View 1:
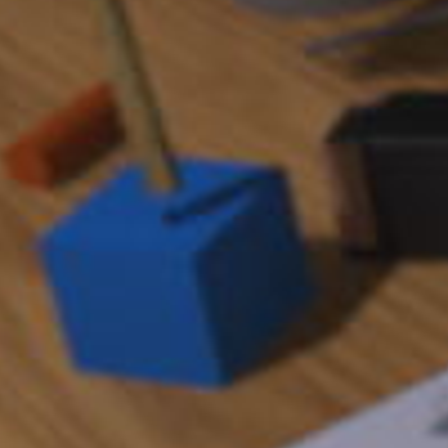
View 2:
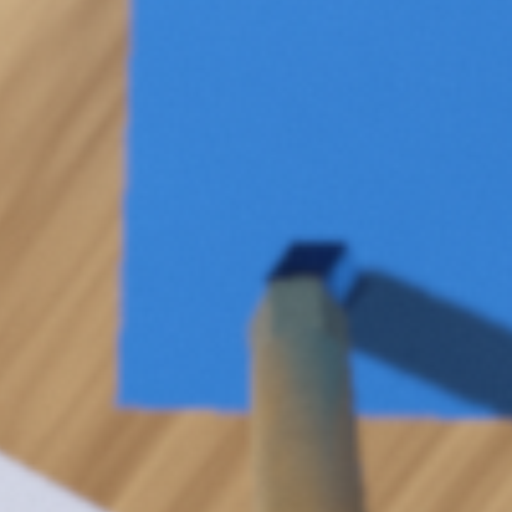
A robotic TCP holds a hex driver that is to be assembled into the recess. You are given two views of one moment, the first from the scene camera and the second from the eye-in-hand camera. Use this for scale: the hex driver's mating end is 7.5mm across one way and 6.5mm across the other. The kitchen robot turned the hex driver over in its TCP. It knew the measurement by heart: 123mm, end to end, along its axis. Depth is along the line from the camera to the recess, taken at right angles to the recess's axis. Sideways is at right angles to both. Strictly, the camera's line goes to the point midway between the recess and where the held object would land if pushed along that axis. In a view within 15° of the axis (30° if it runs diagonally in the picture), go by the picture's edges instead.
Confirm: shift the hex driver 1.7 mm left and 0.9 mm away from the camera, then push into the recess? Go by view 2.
No. That move goes the wrong way. Swing the hex driver's tail end 4 deg away from the camera, pivoting on its tip. Twist it 9 deg clockwise, as seen from its tail end. Shift the hex driver 1.7 mm right and 0.9 mm away from the camera. Then push it straight in.
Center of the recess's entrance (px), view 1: [180, 215]
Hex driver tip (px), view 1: [166, 191]
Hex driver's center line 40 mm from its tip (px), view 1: [109, 19]
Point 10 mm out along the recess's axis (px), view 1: [170, 174]
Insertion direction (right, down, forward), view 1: [0.08, 0.87, 0.49]
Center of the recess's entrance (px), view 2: [316, 281]
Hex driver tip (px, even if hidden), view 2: [297, 316]
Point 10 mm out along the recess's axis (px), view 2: [322, 346]
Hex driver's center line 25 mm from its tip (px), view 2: [307, 480]
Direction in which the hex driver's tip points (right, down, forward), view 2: [-0.01, -0.26, 0.97]
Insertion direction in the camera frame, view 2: [-0.02, -0.33, 0.94]
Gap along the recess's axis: 6.8 mm
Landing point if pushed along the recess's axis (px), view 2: [294, 272]
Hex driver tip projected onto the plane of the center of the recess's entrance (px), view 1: [173, 219]
